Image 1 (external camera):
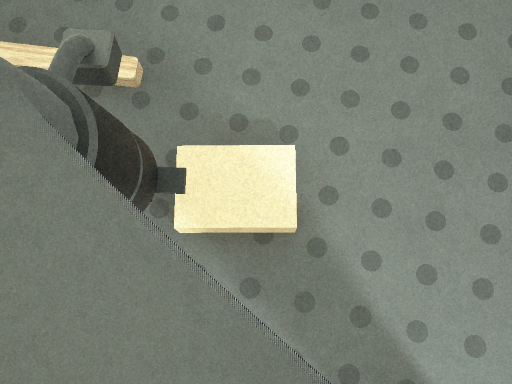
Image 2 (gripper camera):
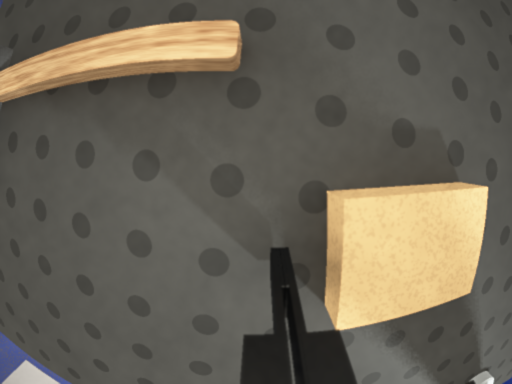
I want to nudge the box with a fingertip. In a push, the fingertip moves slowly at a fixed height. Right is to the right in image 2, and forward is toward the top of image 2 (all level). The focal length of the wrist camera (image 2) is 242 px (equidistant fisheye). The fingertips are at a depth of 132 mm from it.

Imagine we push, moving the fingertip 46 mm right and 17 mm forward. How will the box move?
It slides, and turns clockwise by about 5° (seen from above).

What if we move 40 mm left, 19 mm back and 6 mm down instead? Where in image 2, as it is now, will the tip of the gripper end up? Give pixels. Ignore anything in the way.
(212, 284)

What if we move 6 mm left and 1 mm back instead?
(268, 263)
